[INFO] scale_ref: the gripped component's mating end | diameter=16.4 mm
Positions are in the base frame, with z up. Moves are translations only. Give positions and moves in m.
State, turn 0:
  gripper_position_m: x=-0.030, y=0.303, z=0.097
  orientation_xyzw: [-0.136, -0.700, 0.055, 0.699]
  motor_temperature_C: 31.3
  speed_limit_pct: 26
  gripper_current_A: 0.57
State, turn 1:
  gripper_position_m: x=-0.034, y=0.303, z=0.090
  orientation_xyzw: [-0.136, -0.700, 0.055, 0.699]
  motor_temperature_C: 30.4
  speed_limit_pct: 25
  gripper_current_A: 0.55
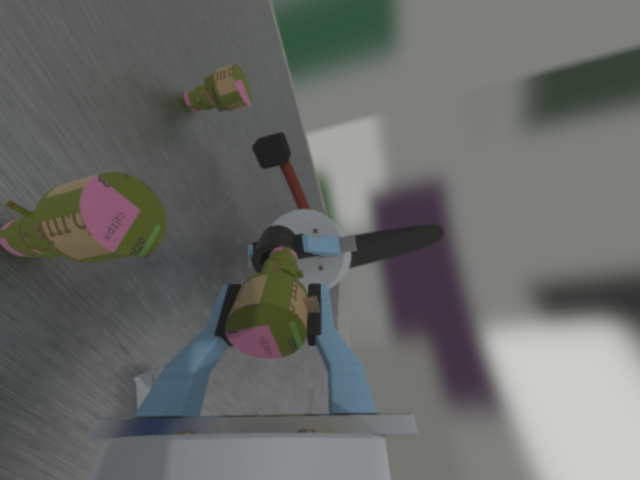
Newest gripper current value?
0.55 A
